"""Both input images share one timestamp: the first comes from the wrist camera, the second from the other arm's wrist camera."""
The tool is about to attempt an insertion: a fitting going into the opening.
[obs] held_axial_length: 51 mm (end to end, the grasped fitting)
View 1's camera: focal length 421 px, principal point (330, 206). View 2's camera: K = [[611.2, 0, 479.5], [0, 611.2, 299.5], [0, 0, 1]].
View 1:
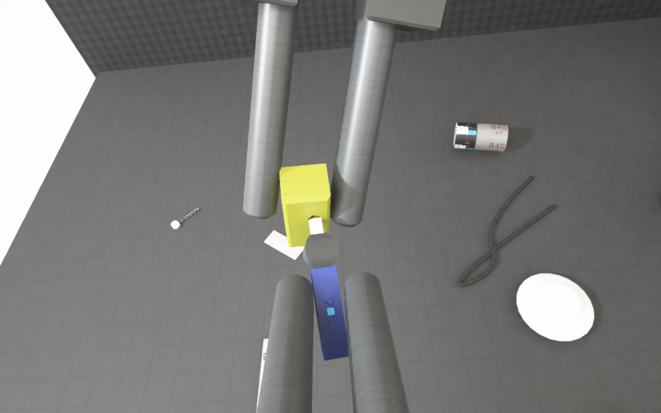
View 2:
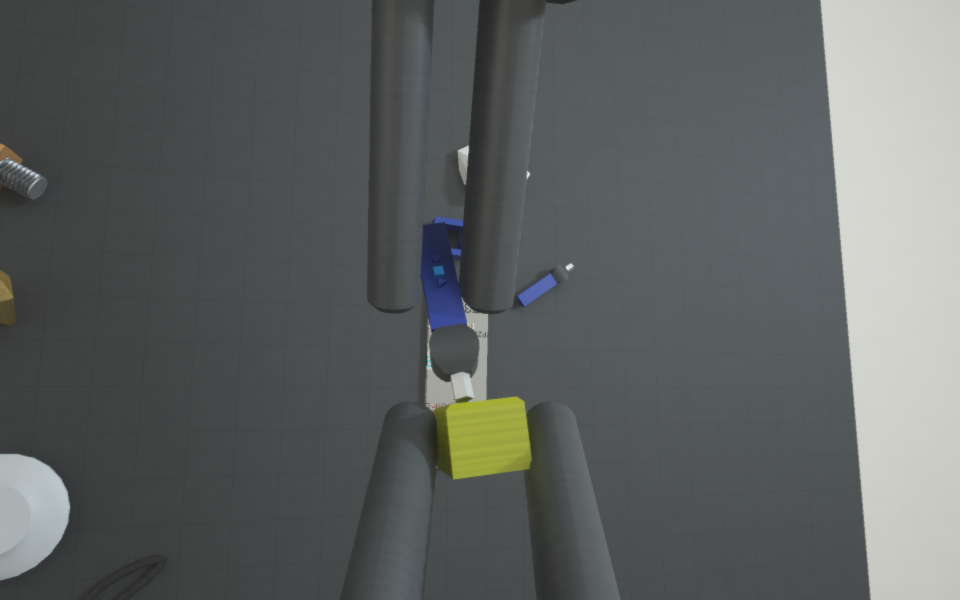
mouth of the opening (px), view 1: (314, 219)
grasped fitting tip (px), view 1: (315, 219)
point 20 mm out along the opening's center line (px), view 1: (320, 266)
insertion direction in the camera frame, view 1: [-0.12, -0.83, 0.54]
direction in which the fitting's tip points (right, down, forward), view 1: [-0.16, -0.95, 0.26]
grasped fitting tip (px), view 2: (463, 399)
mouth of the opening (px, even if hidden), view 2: (463, 403)
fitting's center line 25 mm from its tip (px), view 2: (445, 309)
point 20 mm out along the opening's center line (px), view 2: (454, 322)
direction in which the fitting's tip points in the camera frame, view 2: [0.20, 0.87, -0.46]
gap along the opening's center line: 0.9 mm
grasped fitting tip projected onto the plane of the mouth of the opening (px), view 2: (464, 403)
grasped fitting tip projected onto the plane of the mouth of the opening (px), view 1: (315, 217)
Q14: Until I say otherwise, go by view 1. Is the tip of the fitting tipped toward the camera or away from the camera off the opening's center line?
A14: toward
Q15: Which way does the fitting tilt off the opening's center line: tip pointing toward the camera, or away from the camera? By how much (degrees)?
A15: 18.0° toward
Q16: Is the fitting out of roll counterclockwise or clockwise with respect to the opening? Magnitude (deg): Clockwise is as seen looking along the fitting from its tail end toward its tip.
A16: Can't tell exactly from this view: somewhere between 17.0° clockwise and 18.0° counterclockwise. A closer look or another angle would help.
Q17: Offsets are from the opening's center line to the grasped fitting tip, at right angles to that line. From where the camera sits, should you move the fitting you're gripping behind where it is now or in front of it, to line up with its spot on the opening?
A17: Behind
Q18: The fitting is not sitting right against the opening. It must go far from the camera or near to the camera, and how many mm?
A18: Far from the camera, by 1.4 mm.
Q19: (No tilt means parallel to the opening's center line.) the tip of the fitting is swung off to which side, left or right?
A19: left
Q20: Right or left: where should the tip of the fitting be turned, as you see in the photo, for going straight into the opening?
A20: right
